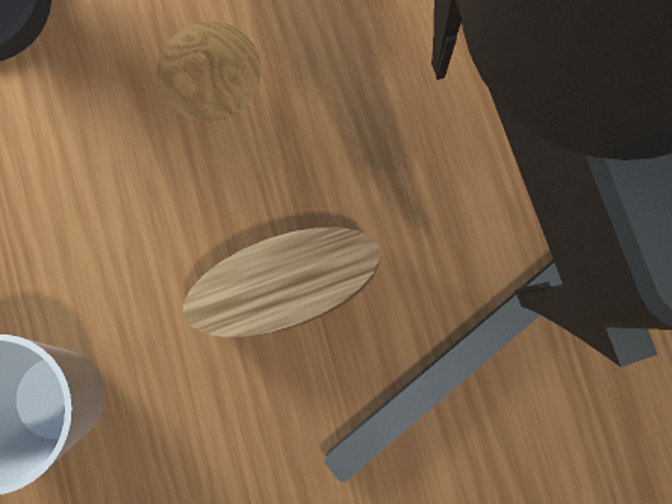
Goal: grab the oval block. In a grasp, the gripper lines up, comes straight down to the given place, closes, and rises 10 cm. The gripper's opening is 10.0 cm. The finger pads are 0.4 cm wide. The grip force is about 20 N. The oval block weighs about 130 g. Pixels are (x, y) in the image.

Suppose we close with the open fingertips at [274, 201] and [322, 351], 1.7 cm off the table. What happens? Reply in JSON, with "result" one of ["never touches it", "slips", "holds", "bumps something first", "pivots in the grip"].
{"result": "holds"}
